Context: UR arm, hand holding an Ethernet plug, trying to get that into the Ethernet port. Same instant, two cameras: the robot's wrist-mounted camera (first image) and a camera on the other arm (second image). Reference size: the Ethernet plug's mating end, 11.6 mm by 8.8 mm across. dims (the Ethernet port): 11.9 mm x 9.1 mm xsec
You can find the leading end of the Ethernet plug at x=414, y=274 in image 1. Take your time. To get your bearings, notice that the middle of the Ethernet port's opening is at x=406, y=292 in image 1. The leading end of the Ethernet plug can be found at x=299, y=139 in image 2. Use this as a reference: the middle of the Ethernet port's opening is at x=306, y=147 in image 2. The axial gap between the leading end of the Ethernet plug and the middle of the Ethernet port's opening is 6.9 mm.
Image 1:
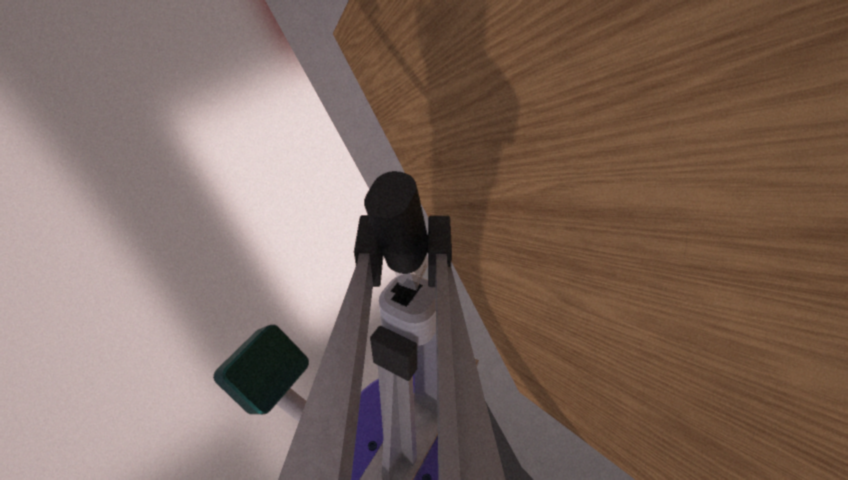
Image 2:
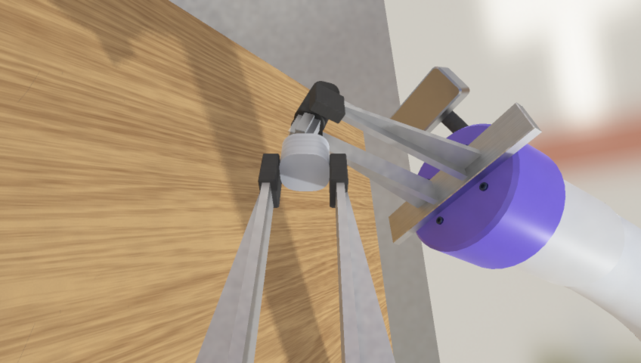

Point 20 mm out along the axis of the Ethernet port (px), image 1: x=405, y=253
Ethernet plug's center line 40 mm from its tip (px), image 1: x=394, y=208
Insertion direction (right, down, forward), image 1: [0.00, 0.73, 0.68]
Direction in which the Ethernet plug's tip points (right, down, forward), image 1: [0.13, 0.54, 0.83]
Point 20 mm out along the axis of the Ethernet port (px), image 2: x=308, y=121
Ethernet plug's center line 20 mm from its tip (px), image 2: x=311, y=117
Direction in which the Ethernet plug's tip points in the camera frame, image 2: [-0.28, 0.67, -0.69]
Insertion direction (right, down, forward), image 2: [-0.01, 0.70, -0.71]
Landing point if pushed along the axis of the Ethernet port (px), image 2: x=298, y=148
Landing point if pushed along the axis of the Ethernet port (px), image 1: x=414, y=286

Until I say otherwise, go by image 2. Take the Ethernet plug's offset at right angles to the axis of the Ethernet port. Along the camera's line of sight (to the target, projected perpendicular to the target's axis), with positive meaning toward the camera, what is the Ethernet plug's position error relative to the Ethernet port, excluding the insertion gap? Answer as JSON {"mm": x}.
{"mm": -1.4}

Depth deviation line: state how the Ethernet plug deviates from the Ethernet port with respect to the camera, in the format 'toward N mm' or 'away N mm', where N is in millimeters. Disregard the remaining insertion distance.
away 1.4 mm

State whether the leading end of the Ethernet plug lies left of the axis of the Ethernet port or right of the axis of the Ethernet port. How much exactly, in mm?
Left, 3.7 mm

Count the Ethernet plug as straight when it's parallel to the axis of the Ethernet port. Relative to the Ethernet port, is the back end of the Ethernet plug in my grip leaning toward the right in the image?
Yes

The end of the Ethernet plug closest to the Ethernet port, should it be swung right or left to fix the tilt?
It should be swung right.
